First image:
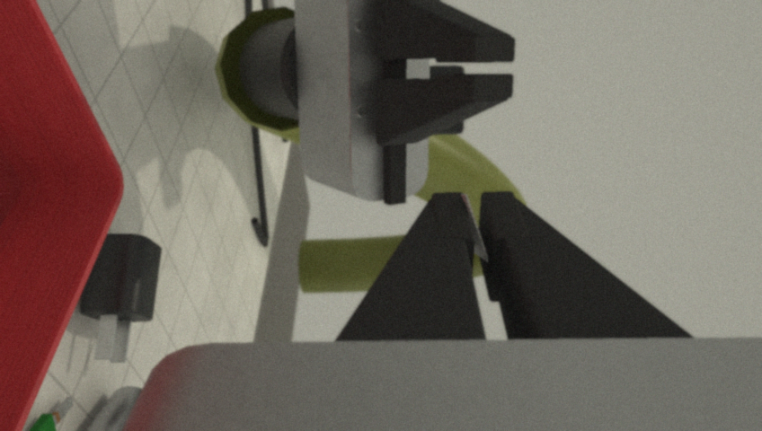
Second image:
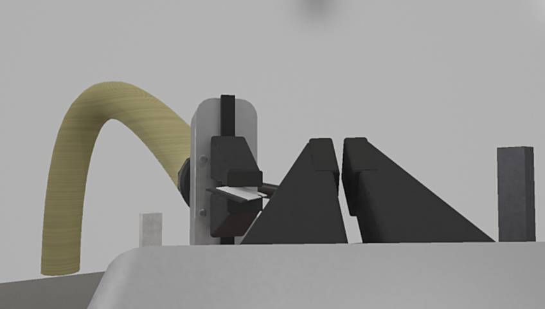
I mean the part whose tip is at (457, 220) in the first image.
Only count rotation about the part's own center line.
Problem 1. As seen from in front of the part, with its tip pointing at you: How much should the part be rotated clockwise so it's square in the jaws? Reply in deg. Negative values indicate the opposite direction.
-17.6
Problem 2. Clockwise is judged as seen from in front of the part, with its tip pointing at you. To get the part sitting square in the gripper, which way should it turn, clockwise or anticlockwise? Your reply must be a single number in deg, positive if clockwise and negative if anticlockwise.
-17.6
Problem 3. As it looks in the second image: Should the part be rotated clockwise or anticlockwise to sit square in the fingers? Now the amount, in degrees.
17.6° anticlockwise
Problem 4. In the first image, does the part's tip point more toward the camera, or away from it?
Away
